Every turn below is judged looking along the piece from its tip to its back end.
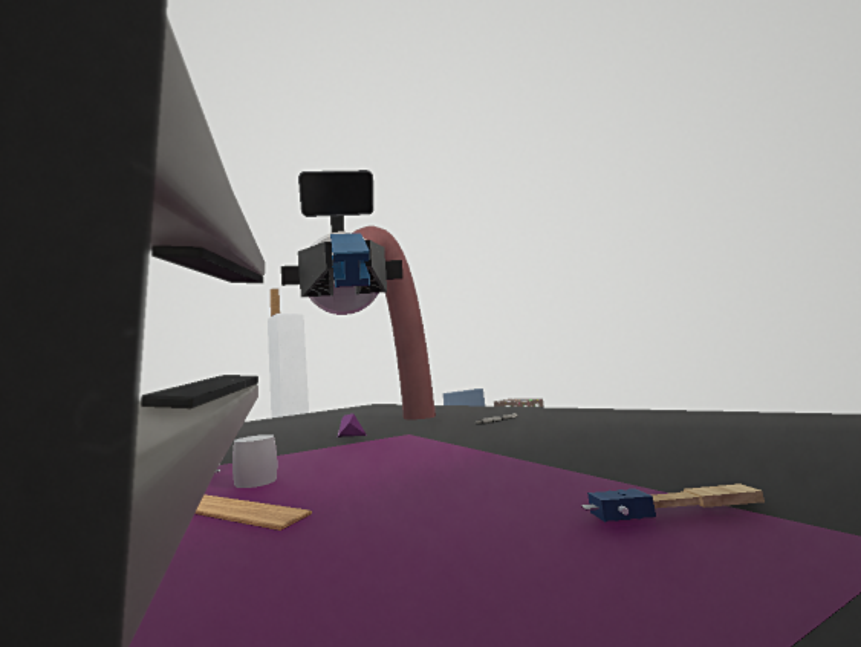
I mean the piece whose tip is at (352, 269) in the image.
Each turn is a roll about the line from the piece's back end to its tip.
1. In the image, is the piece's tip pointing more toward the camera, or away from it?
toward
